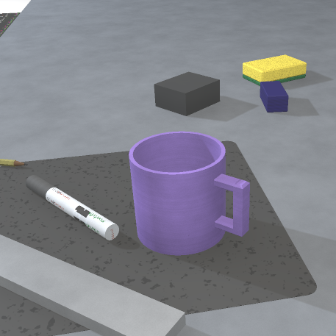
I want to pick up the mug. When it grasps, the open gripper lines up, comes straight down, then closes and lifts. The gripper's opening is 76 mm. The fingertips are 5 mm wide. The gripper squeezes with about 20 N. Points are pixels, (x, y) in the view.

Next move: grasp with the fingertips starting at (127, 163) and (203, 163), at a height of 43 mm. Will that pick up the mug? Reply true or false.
false
